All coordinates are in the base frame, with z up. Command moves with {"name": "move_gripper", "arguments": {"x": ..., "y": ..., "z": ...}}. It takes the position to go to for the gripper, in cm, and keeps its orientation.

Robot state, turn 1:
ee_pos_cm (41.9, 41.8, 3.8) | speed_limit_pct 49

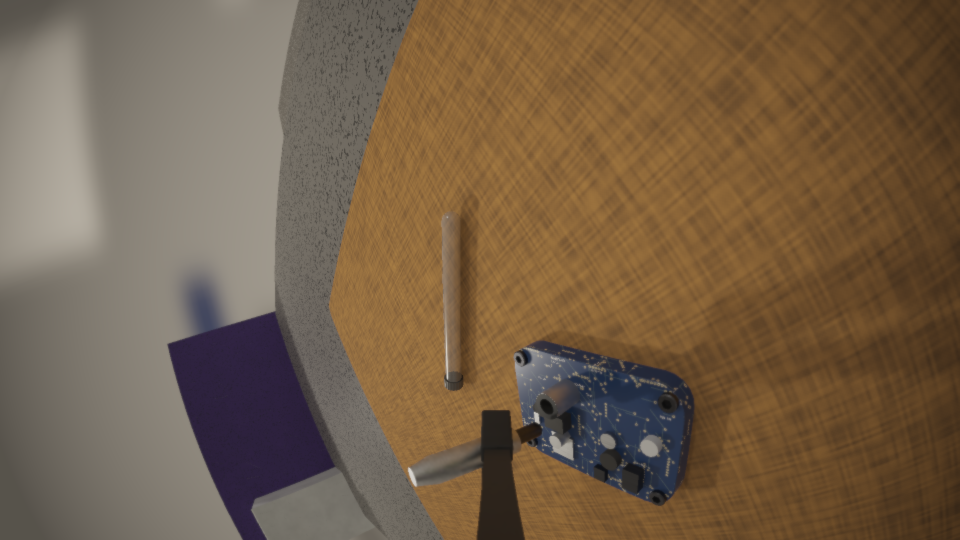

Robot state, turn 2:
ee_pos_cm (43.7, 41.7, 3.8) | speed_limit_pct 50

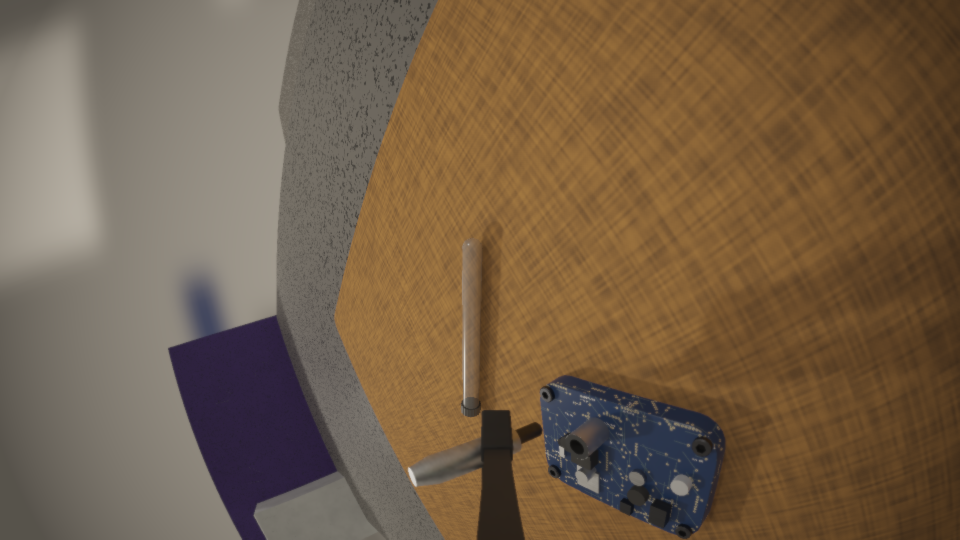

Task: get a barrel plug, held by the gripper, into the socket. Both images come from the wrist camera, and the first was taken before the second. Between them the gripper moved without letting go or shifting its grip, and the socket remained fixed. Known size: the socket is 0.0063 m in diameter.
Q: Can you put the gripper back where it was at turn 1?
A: {"name": "move_gripper", "arguments": {"x": 41.9, "y": 41.8, "z": 3.8}}
